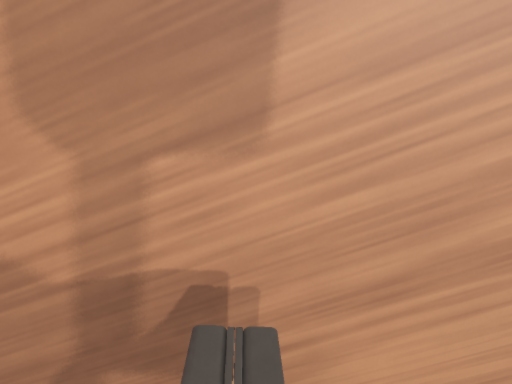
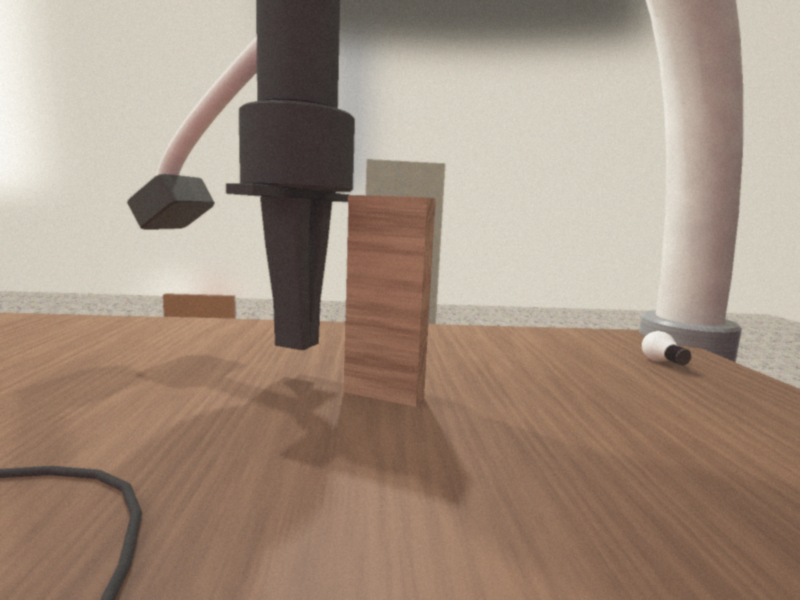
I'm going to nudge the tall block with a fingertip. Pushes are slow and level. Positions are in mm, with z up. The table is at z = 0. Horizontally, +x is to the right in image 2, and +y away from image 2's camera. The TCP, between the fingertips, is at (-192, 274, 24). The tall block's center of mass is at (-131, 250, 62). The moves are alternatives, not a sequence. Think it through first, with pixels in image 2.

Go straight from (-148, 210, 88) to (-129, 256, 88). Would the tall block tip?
Center of mass: (387, 299)
Path: (356, 262) to (393, 256)
The push is 88 mm up, and the edge of the base is 8 mm past the center of mass.
Tipping takes table friction over about 0.1, and most tables have more.
Answer: Yes

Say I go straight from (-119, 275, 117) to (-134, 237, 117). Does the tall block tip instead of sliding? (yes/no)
Center of mass: (387, 299)
Path: (411, 209) to (386, 207)
The push is 117 mm up, and the edge of the base is 8 mm past the center of mass.
Tipping takes table friction over about 0.1, and most tables have more.
Answer: yes
